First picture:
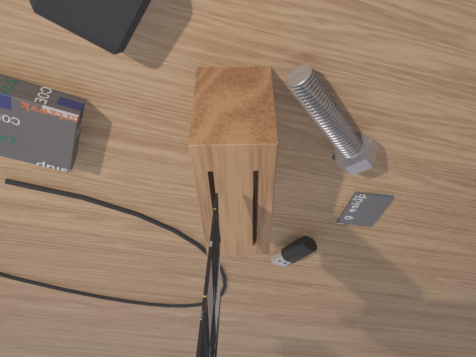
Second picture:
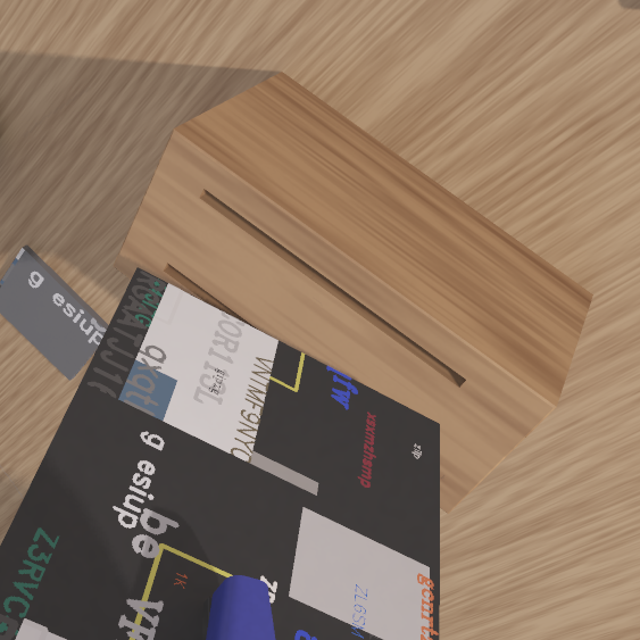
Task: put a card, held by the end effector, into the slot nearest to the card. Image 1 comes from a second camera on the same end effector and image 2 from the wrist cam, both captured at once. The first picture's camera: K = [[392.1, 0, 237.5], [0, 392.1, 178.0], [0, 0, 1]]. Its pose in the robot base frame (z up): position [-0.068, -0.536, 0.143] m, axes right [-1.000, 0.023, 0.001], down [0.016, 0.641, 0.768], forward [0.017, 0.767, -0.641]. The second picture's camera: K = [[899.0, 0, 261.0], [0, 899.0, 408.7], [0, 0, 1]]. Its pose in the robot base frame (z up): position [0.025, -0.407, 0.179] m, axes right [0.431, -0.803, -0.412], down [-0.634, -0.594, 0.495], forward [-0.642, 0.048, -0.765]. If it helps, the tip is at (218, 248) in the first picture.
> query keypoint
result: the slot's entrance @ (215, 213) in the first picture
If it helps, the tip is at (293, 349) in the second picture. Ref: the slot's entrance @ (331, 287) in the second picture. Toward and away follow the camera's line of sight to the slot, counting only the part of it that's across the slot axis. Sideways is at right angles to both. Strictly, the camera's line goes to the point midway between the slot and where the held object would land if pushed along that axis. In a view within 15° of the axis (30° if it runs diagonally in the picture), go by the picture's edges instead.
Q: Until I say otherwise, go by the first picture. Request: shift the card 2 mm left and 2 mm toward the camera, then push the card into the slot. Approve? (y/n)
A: No. That move goes the wrong way. Swing the card's tail end 2.3° right and 17.0° away from the camera, pivoting on its tip. Shift the card 2 mm left and 2 mm away from the camera. Then guide it straight in.
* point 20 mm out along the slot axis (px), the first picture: (213, 254)
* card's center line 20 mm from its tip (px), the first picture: (215, 287)
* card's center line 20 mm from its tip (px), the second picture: (275, 434)
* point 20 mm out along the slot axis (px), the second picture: (284, 338)
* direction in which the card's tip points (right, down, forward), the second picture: [0.15, -0.64, 0.75]
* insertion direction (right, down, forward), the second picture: [0.41, -0.49, 0.76]
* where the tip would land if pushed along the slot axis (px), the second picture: (333, 302)
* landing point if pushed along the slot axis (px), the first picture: (219, 210)
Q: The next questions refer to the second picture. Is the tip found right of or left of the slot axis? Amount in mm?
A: 2 mm right
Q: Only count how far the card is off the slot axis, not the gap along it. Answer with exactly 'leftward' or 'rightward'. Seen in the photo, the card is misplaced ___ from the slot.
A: rightward
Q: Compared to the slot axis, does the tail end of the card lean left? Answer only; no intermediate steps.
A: no
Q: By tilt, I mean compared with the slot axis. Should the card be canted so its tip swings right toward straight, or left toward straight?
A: Right
